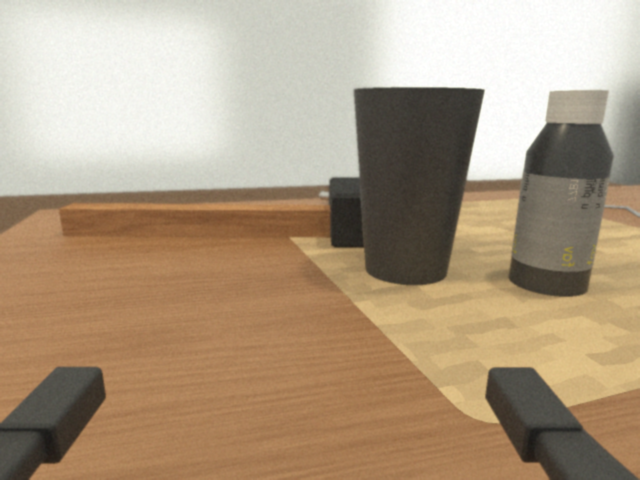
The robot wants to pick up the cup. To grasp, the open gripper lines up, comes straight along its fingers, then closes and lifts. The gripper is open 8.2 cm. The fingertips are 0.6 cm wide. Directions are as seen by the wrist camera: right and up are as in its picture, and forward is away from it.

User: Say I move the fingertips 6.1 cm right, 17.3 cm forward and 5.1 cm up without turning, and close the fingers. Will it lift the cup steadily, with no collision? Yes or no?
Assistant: Yes

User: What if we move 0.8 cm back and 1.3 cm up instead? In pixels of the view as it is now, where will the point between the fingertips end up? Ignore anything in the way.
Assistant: [294, 327]

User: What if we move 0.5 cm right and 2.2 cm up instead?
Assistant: [320, 281]
